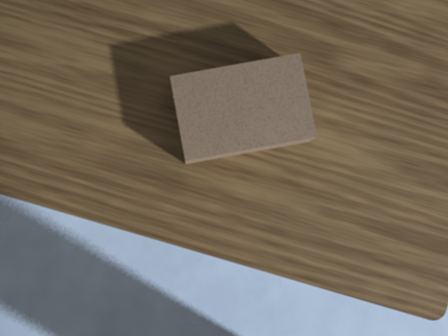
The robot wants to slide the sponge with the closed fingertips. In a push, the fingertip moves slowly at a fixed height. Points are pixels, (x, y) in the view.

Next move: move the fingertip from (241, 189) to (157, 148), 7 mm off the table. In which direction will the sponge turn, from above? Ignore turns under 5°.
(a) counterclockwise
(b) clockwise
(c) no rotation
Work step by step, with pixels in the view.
In the view, it goes mostly left.
The center of mass is at (241, 110).
The push's line passes below the center of mass.
Pushing left, below the center of mass, turns it clockwise.
Answer: b
